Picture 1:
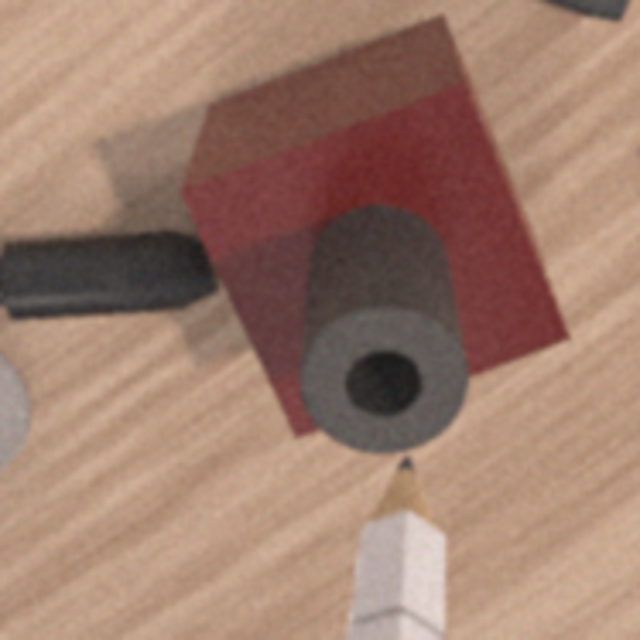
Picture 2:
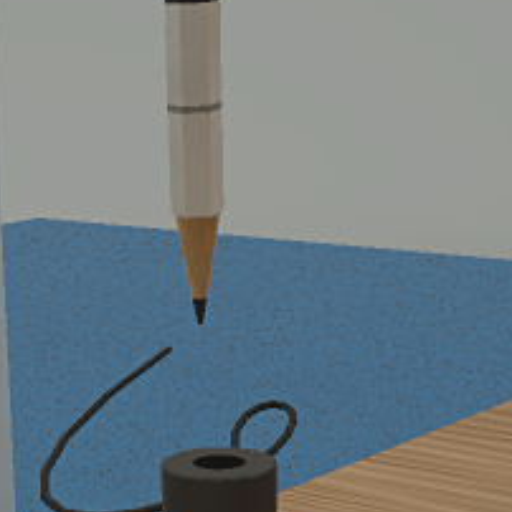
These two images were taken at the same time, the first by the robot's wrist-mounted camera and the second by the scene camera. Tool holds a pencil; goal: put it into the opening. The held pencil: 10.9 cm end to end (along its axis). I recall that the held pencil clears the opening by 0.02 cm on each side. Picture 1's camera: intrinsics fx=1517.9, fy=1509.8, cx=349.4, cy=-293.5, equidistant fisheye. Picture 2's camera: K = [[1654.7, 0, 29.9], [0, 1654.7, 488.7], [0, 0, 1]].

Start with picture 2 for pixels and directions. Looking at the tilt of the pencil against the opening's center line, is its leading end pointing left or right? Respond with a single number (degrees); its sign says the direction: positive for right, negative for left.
1
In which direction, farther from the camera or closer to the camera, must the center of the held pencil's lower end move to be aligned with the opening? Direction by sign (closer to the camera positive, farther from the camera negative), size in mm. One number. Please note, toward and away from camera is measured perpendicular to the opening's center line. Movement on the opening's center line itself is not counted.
1
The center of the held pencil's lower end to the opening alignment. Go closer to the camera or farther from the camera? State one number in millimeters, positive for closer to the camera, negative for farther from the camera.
1
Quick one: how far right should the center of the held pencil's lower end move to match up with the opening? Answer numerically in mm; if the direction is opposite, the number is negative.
3
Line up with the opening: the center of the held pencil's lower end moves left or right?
Right
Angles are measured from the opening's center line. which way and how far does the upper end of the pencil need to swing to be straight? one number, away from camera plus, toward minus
+4°
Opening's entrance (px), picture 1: (384, 383)
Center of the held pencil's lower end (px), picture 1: (406, 459)
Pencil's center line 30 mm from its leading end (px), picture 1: (397, 592)
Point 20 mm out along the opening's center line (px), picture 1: (387, 453)
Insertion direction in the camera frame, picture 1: [0.00, 0.00, 1.00]
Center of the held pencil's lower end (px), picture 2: (200, 324)
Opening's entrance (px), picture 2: (219, 462)
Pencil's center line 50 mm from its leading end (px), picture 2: (193, 51)
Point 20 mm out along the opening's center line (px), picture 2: (217, 360)
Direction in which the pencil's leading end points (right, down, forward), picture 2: [0.06, 0.93, 0.35]
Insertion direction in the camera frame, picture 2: [0.05, 0.96, 0.29]
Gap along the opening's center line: 27 mm
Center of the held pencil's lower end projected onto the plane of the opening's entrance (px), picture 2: (202, 460)
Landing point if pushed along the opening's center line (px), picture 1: (399, 364)
